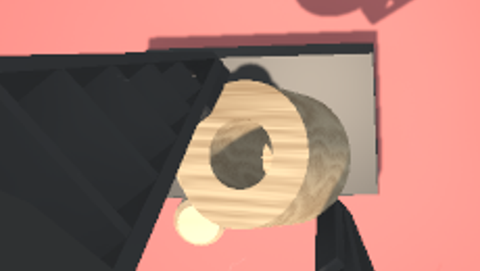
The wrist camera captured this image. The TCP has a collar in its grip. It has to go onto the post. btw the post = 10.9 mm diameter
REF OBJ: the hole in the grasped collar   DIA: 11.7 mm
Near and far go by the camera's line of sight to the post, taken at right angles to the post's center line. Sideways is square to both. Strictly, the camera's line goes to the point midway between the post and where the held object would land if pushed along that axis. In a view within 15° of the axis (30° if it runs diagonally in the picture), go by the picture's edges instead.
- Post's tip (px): (198, 224)
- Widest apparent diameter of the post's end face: 42 px
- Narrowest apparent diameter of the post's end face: 37 px
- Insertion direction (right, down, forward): [0.07, -0.24, 0.97]
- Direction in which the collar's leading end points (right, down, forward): [0.37, 0.19, 0.91]
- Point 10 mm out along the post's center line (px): (186, 249)
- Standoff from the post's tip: 8 mm
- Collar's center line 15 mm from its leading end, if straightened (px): (280, 193)
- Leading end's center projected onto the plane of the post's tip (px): (294, 142)
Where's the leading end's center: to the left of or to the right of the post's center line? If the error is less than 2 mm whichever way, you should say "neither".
Right
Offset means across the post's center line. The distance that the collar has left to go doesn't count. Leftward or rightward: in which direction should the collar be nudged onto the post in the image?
Leftward
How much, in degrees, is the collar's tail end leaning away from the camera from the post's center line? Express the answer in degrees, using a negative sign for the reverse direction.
-17
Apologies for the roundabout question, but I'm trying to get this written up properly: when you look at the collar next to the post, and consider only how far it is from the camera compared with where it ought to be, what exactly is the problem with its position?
It's too close to the camera
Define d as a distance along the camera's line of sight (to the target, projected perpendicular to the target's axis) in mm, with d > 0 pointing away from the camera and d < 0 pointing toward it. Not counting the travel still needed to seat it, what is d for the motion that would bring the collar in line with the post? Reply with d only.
24
